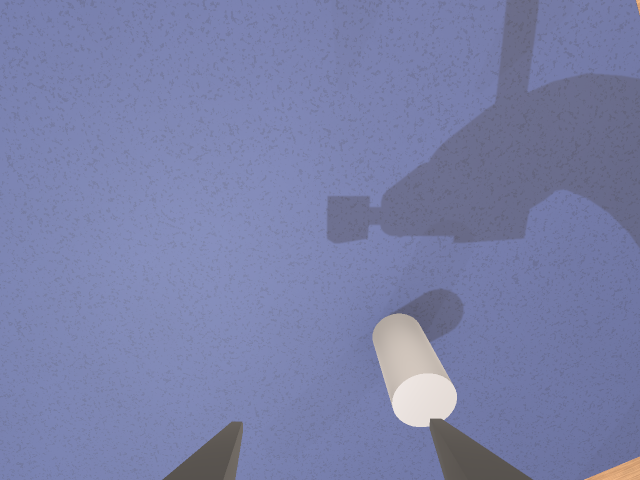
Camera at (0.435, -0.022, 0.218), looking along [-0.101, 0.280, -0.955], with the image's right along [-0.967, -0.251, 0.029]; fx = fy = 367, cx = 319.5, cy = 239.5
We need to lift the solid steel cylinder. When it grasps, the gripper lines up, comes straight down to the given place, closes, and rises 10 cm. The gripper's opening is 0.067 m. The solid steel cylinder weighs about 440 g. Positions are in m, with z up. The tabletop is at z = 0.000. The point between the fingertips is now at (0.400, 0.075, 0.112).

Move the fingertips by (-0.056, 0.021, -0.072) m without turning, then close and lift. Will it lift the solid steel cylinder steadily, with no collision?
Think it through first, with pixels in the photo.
Open fingertips: (354, 374) and (469, 372)
Their height above the table: 0.040 m
Way in: clear.
The fingers overlap it by 0.022 m from their tips.
Width at the pads: 0.033 m
Once gripped, the pads press on it head-on.
Weight: about 440 g
Center of mass: (409, 364), 0.000 m horizontally from the middle of where it's gripped
The pads can hold that.
Answer: Yes

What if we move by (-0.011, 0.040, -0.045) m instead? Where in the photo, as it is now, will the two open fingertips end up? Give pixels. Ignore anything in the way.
(264, 422) and (396, 420)

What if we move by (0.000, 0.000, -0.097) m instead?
(270, 301) and (380, 300)

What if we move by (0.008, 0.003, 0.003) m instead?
(216, 435) and (407, 432)

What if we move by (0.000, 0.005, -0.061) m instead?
(260, 341) and (389, 339)

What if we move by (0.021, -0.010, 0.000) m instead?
(187, 391) and (382, 388)

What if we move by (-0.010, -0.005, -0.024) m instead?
(278, 375) and (438, 373)

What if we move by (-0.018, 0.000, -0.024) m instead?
(295, 388) and (451, 386)
